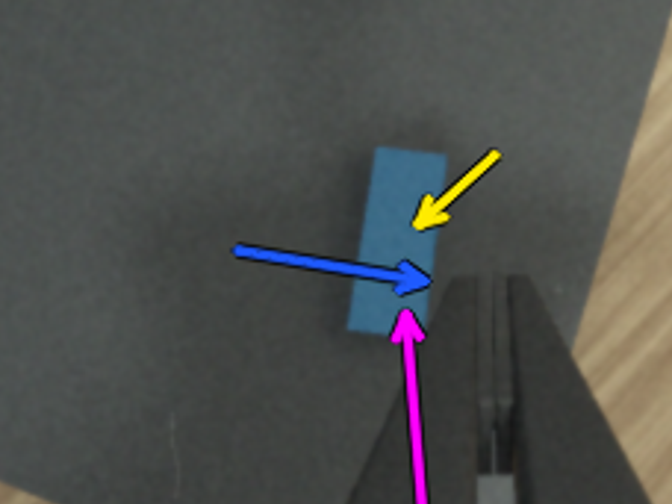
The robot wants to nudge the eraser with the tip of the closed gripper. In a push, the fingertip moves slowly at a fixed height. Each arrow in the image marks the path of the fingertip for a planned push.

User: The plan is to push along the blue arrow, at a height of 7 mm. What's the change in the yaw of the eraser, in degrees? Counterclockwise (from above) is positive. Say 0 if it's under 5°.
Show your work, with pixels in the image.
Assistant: The push goes from (237, 250) to (424, 281).
In the image, it goes mostly right.
The center of mass is at (399, 241).
The push's line passes below the center of mass.
Pushing right, below the center of mass, turns it counterclockwise.
Answer: 49
